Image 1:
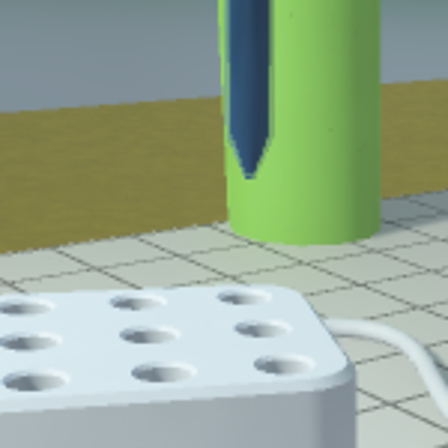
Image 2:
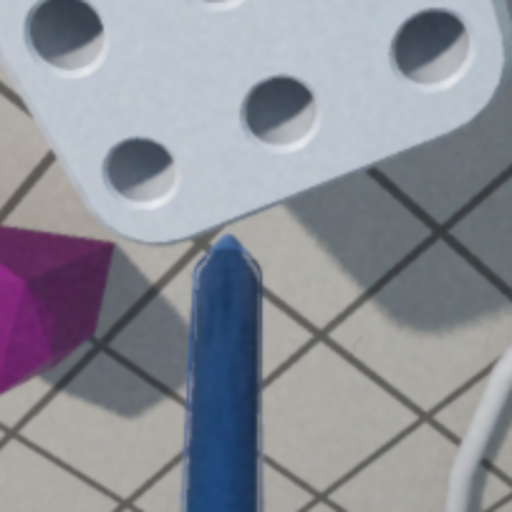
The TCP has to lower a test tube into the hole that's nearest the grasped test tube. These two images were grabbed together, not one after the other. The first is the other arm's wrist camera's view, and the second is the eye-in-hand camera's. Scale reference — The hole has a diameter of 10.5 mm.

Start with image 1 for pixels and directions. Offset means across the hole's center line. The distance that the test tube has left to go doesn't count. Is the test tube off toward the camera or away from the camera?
toward the camera
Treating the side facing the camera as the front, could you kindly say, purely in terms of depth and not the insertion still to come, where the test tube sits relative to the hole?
In front of it
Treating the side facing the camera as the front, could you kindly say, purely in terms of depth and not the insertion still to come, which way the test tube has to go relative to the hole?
Toward the back
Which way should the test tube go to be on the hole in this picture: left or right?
right
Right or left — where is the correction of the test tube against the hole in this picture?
Right
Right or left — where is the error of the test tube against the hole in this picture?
Left
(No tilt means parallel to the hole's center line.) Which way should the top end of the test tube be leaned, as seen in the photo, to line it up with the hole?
Left
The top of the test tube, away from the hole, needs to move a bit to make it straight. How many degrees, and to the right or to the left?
2° to the left
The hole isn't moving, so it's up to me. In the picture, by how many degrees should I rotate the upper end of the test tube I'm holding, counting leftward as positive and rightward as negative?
2°
